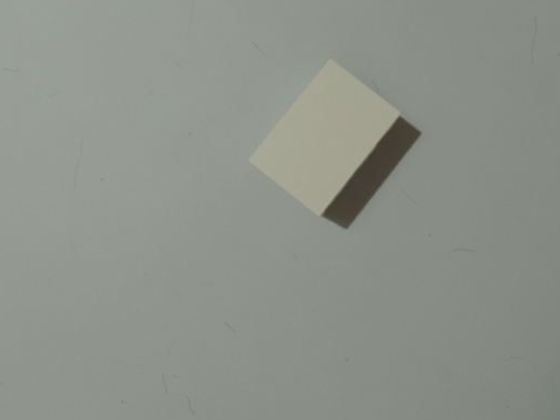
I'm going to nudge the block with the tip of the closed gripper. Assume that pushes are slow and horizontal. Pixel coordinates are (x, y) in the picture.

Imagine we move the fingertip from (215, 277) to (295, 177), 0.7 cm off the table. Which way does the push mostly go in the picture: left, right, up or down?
up

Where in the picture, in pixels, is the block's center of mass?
(325, 139)

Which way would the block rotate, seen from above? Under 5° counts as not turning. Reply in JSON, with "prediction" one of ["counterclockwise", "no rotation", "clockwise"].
{"prediction": "no rotation"}
